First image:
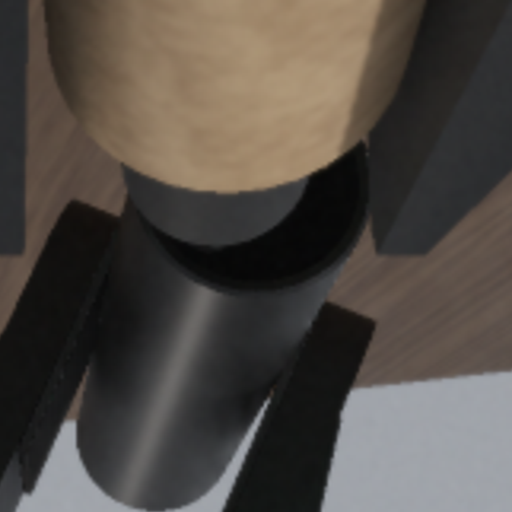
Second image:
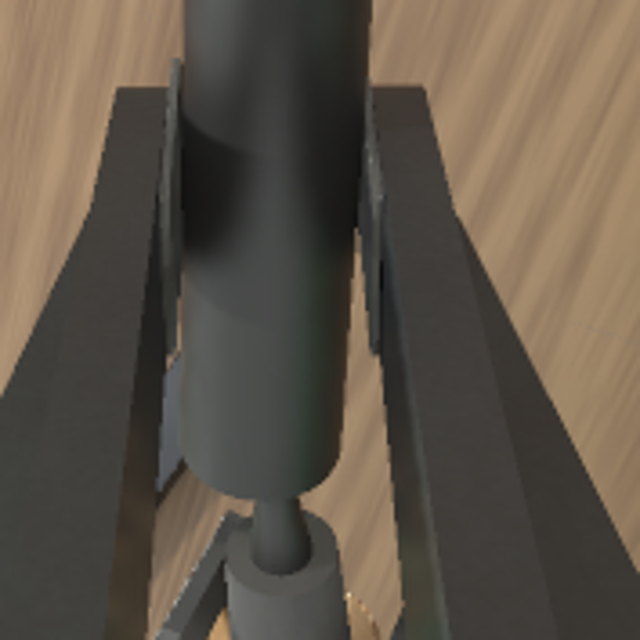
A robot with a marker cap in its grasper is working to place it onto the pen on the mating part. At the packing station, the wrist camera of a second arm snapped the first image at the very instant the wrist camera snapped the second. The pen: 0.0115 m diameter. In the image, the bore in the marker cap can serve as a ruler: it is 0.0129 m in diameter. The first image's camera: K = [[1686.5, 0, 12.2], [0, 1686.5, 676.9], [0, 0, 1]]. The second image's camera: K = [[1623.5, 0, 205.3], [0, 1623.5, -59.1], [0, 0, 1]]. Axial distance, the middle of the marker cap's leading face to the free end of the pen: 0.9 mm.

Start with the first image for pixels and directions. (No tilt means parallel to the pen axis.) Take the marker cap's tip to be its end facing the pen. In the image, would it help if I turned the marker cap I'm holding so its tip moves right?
No

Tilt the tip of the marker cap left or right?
Left

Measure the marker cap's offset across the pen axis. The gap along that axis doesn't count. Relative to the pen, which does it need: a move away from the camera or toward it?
toward

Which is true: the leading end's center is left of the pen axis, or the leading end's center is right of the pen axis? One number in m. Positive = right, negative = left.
0.0023

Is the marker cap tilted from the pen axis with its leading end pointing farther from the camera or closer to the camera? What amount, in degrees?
closer, 1°

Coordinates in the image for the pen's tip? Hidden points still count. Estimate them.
[209, 225]

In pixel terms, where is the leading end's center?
[253, 179]

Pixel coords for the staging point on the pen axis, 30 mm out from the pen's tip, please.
[193, 395]

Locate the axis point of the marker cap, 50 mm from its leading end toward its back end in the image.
[161, 418]

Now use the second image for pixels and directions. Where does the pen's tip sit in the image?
[275, 482]

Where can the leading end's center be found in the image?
[260, 441]

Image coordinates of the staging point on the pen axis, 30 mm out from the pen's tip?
[247, 209]

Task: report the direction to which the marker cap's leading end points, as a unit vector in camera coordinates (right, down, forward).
[-0.01, 0.88, 0.47]

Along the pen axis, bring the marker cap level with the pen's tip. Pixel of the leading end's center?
[260, 449]

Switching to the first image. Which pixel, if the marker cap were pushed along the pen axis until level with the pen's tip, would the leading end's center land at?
[254, 173]

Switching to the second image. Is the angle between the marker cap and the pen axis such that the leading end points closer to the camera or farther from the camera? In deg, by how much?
farther, 1°

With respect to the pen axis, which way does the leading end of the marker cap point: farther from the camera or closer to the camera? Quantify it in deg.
farther, 1°
